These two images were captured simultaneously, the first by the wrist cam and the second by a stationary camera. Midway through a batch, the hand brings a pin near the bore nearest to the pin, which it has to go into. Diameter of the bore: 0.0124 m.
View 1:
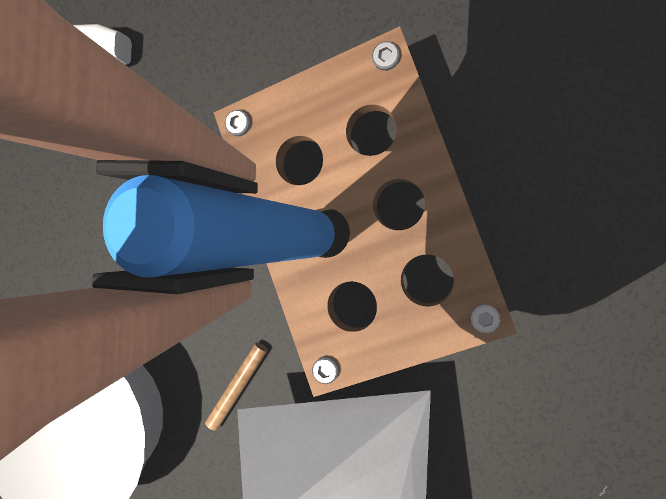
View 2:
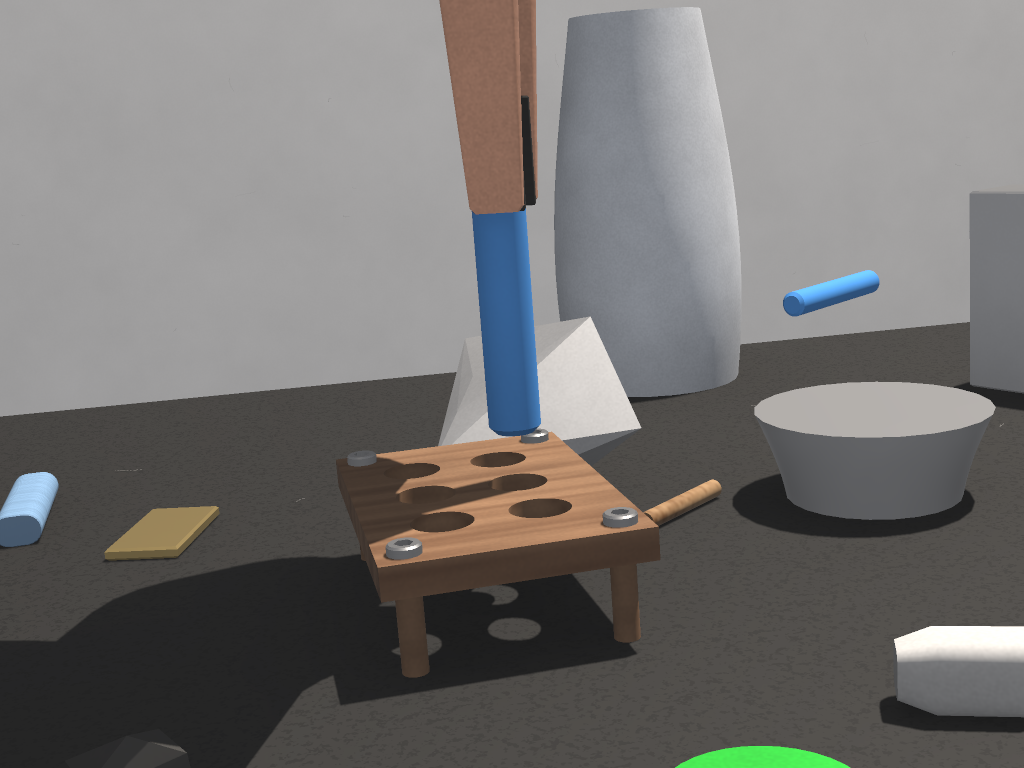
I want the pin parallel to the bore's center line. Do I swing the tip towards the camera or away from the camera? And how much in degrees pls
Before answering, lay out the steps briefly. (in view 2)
If it were straight, the pin would be seen about 76° from end-on
It's seen about 76° from end-on
Its rear end leans 76 - 76 = 0°
Final answer: 0 degrees
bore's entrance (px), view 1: (325,232)
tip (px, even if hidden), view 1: (312,233)
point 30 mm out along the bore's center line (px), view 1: (288,230)
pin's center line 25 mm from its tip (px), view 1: (277,232)
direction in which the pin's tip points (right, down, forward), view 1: [0.23, -0.01, 0.97]
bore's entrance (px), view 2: (517,482)
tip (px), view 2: (515,431)
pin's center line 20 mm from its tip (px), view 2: (508,335)
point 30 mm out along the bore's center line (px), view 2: (506,339)
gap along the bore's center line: 10.7 mm
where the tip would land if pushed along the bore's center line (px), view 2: (519,481)
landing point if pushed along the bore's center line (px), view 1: (324,234)
